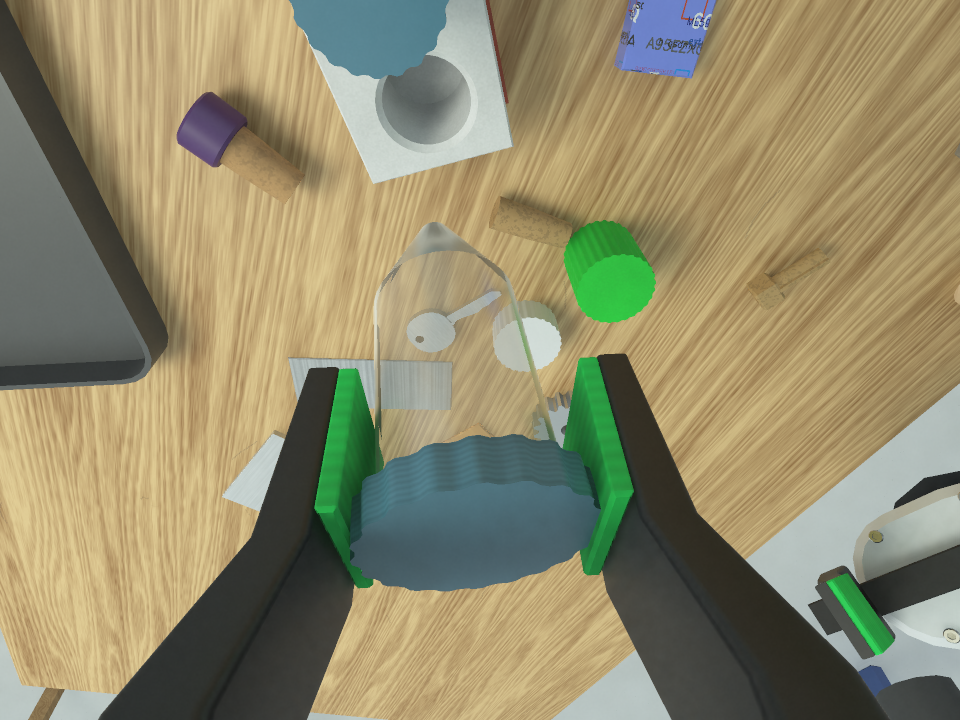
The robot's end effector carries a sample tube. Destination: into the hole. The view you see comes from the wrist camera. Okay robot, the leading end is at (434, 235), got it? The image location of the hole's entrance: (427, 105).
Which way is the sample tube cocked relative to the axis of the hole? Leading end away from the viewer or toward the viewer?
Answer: Away
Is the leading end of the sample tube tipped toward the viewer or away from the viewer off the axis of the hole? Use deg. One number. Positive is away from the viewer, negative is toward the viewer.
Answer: 3.5
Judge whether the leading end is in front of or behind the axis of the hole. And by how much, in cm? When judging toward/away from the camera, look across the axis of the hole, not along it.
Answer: 0.6 cm in front
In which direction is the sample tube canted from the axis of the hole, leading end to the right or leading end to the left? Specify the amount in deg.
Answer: 2.8° left
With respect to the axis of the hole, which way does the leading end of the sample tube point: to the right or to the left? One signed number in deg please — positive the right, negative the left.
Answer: -2.8
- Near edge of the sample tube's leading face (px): (433, 222)
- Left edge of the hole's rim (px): (382, 106)
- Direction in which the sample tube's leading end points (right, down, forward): [-0.14, -0.74, 0.66]
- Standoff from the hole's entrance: 6.7 cm
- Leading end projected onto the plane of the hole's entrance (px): (425, 83)
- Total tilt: 4.5°
